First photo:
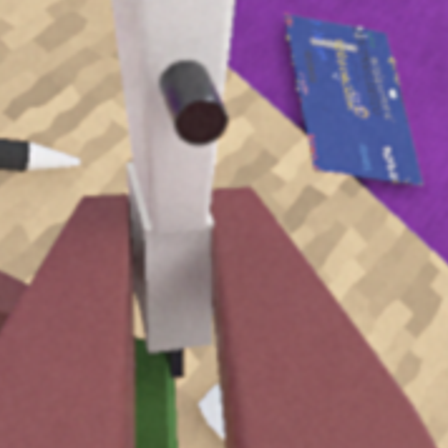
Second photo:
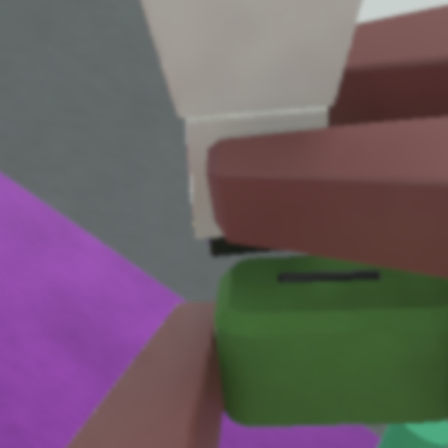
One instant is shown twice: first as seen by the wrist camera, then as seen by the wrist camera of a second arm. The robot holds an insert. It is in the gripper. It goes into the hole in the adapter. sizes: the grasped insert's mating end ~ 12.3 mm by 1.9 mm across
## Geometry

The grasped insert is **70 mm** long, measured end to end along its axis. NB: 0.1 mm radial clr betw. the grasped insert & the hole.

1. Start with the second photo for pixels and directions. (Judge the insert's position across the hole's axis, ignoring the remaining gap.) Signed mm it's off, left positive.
9 mm

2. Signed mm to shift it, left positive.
-9 mm

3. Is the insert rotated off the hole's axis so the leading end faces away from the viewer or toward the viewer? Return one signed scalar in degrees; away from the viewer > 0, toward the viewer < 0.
17

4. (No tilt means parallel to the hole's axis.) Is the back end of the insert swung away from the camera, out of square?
No

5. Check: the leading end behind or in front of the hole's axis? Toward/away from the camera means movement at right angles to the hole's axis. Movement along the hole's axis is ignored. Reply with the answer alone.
behind

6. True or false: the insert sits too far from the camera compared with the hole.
True

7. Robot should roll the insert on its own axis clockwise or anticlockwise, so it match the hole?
clockwise

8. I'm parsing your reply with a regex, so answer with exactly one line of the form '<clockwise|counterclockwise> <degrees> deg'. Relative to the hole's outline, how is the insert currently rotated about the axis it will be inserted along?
counterclockwise 9 deg

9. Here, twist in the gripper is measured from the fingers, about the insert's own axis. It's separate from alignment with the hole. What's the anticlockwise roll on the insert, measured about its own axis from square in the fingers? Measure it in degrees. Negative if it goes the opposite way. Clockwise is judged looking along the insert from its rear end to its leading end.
8

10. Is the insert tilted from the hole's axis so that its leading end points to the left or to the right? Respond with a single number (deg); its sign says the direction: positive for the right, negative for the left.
-3

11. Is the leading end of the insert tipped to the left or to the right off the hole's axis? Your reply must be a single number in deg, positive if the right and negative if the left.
-3
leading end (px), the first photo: (170, 350)
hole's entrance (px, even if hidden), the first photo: (125, 390)
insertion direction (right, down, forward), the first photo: [-0.24, 0.81, 0.54]
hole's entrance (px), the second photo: (329, 276)
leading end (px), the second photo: (256, 248)
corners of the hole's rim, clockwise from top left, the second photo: (279, 273), (378, 270), (379, 279), (279, 282)
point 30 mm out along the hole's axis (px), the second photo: (319, 49)
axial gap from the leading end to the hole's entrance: 1 mm
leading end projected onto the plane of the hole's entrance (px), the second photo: (257, 255)
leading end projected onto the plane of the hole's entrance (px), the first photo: (168, 356)

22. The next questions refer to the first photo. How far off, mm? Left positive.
-4 mm

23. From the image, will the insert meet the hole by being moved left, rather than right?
Yes
